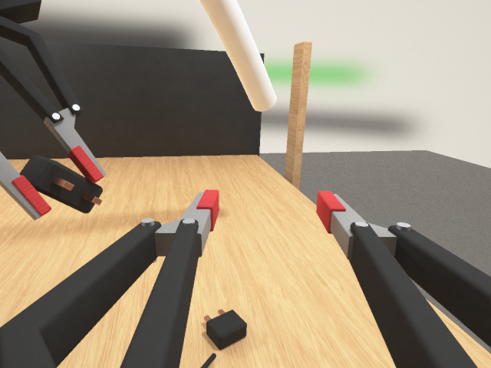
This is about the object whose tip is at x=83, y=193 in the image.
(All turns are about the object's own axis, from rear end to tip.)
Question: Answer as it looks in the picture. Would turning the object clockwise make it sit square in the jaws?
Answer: yes
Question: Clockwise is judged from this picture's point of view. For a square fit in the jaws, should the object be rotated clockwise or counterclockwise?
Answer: clockwise
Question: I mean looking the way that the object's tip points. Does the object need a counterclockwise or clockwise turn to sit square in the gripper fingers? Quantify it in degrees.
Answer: counterclockwise, 28 degrees
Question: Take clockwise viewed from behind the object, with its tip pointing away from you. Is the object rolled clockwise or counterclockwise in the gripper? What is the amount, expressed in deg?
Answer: clockwise, 28 degrees
